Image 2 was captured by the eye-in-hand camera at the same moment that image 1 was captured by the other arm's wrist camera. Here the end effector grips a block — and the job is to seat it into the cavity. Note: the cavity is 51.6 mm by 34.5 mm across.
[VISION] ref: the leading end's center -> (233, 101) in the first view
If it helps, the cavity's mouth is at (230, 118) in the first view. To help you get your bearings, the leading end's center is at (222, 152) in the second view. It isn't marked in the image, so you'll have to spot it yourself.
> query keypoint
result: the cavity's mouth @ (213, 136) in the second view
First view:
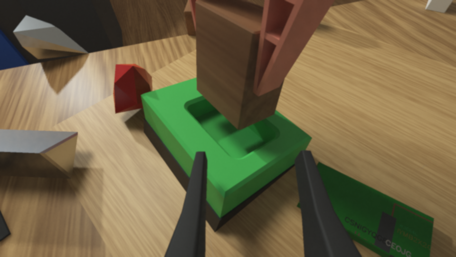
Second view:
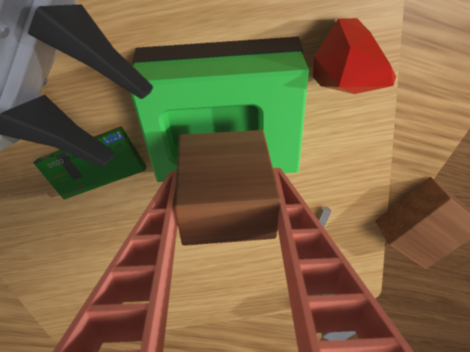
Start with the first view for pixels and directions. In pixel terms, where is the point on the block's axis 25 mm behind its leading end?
(238, 63)
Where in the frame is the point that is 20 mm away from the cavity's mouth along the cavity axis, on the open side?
(235, 91)
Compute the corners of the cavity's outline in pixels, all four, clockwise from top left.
(184, 104), (226, 88), (280, 133), (236, 159)
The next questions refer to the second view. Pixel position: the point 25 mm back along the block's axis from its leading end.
(225, 183)
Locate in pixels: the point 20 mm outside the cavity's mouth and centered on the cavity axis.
(213, 160)
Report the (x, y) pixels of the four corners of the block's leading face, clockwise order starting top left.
(180, 134), (262, 130), (260, 167), (185, 172)
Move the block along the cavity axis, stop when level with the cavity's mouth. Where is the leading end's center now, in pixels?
(222, 143)
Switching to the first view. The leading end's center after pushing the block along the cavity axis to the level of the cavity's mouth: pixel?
(232, 111)
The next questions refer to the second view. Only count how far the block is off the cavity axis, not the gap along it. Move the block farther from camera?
No
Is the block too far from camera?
Yes
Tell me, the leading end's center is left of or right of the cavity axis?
Right
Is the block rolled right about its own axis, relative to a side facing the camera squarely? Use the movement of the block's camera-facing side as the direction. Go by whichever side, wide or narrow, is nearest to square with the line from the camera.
Yes
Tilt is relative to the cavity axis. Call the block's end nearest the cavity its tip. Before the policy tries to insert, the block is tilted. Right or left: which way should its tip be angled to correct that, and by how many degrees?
Right, 2 degrees
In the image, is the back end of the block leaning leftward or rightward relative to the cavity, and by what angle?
Rightward, 2°
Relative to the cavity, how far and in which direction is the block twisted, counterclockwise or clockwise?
It's twisted 3° clockwise.
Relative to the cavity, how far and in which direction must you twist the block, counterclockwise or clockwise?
Twist it 3° counterclockwise.
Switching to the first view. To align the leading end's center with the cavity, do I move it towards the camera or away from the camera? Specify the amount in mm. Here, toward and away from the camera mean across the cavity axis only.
6.6 mm towards
